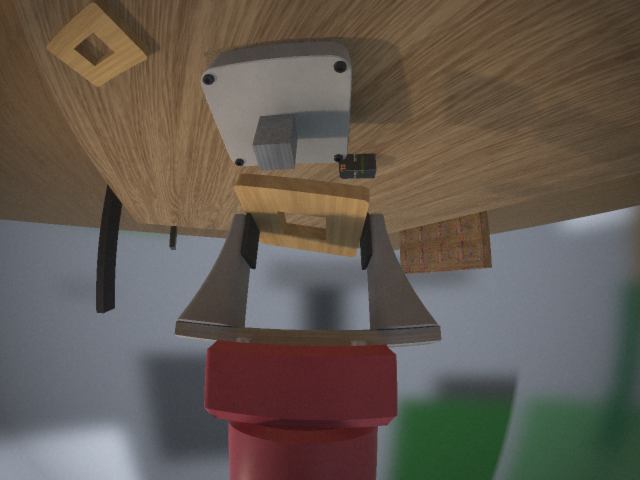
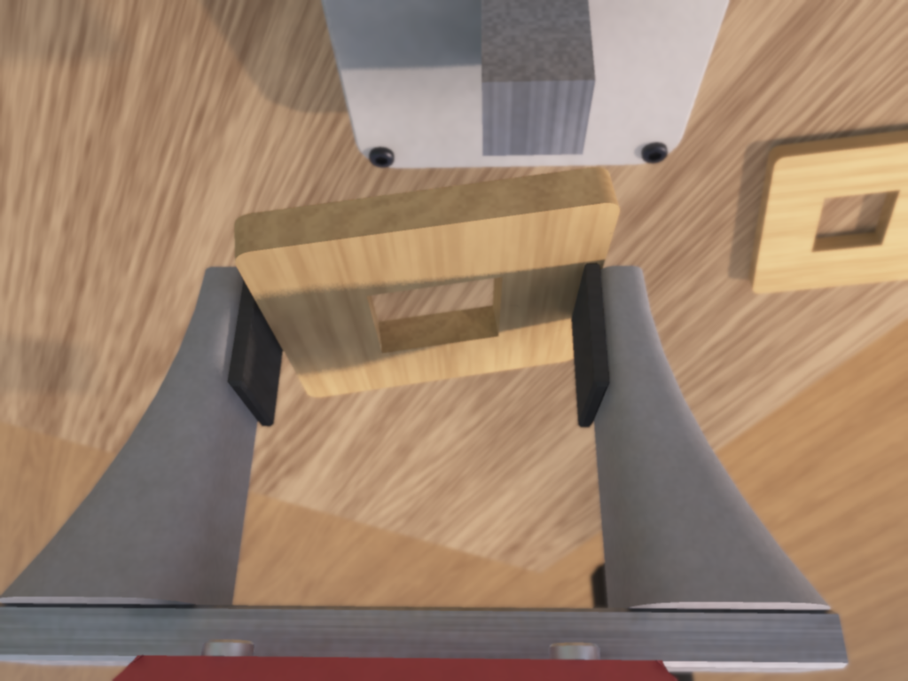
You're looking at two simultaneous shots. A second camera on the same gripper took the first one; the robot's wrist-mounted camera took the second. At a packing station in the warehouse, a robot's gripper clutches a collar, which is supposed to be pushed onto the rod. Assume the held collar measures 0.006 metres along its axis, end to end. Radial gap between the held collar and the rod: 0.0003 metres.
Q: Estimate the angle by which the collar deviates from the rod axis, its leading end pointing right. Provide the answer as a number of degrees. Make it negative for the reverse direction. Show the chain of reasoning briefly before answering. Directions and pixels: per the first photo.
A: Leading end at (305, 214)
10 mm back along its center line: (300, 235)
If it were straight, that would be at (304, 236)
The difference has a component of 3.9 px left
At about 2.52 px/mm, that's 3.9 / 2.52 = 1.5 mm
Its rear end leans asin(1.5 / 10) = 9° that way, so its leading end points right
=> 9

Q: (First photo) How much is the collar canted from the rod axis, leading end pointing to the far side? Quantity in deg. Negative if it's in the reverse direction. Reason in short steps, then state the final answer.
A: Leading end at (305, 214)
10 mm back along its center line: (300, 235)
If it were straight, that would be at (304, 236)
The difference has a component of 0.3 px to the far side
At about 1.17 px/mm, that's 0.3 / 1.17 = 0.3 mm
Its rear end leans asin(0.3 / 10) = 2° that way, so its leading end points to the near side
=> -2
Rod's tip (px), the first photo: (274, 157)
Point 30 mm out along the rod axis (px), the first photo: (266, 209)
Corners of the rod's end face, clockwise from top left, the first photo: (252, 145), (290, 143), (294, 169), (260, 170)
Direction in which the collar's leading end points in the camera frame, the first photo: [0.17, -0.88, 0.43]
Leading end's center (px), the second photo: (432, 284)
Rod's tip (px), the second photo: (535, 120)
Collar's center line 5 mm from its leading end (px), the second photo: (437, 313)
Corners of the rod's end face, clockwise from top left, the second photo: (481, 82), (595, 80), (582, 154), (482, 156)
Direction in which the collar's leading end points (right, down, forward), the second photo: [-0.15, -0.89, 0.43]
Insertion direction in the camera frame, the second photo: [0.01, -0.90, 0.43]
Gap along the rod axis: 32.4 mm
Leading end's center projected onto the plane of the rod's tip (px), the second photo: (437, 117)
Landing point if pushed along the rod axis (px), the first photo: (308, 157)
